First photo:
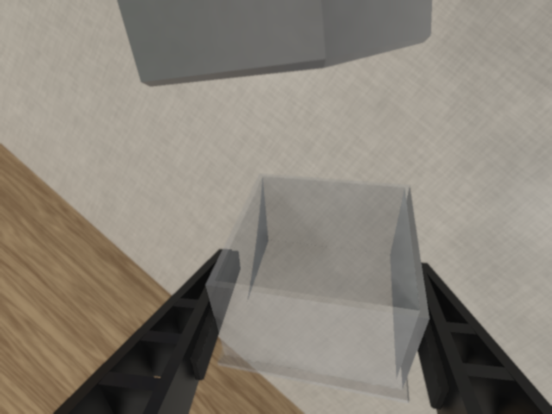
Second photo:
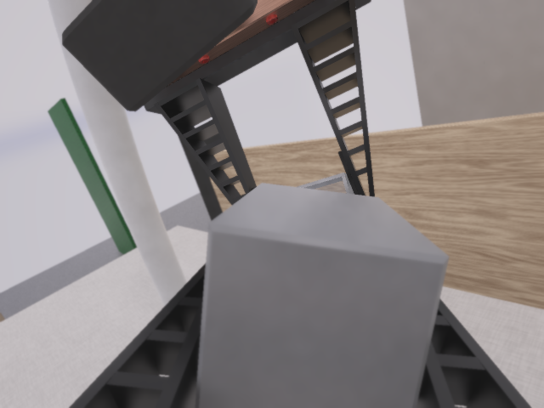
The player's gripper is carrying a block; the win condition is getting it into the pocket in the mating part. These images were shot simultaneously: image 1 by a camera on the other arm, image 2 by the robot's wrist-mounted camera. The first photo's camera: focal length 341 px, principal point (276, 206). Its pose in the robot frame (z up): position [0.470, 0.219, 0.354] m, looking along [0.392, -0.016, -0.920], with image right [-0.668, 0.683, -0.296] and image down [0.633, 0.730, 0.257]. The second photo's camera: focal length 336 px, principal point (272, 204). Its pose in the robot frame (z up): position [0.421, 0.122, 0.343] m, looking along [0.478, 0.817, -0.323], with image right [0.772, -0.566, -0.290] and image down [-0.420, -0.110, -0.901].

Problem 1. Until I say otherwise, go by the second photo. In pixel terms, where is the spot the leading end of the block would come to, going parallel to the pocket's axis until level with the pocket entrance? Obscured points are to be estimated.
(328, 233)
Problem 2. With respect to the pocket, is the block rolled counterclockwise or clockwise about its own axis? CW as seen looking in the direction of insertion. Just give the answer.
Clockwise
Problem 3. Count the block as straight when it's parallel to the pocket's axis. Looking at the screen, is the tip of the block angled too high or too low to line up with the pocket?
Too high
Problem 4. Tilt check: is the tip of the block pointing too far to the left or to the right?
left
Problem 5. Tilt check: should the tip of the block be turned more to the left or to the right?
right
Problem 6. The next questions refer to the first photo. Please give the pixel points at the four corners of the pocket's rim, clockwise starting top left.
(262, 176), (404, 187), (420, 310), (214, 280)
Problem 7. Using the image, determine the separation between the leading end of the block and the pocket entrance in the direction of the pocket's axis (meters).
0.034 m
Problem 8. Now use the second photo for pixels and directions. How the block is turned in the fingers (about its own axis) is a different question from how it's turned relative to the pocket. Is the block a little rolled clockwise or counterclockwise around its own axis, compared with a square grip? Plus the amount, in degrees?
Clockwise, 5 degrees
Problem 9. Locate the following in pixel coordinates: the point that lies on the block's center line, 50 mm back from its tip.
(309, 329)
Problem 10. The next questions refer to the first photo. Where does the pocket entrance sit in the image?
(322, 227)
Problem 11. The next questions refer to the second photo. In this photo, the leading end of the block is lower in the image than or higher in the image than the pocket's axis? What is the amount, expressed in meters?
0.000 m
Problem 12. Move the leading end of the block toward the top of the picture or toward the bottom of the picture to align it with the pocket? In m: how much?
0.000 m
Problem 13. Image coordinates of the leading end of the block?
(311, 244)
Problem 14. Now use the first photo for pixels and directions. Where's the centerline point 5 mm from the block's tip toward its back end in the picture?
(285, 32)
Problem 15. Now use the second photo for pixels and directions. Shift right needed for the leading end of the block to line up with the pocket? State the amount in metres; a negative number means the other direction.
-0.007
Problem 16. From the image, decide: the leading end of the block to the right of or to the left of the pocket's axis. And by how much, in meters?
Right, 0.007 m
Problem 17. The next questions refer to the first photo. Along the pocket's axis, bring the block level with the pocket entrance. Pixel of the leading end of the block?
(293, 217)
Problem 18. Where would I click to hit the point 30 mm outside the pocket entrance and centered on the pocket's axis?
(328, 95)
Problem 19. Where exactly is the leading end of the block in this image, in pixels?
(289, 64)
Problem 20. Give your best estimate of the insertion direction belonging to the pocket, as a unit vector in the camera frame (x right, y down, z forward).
[0.05, 0.79, 0.61]
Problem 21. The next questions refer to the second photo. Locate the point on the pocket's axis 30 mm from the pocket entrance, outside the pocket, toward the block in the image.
(292, 241)
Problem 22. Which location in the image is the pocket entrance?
(310, 231)
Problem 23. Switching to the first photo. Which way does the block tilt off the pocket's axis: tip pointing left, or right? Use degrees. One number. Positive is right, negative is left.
6
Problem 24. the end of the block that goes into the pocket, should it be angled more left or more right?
left
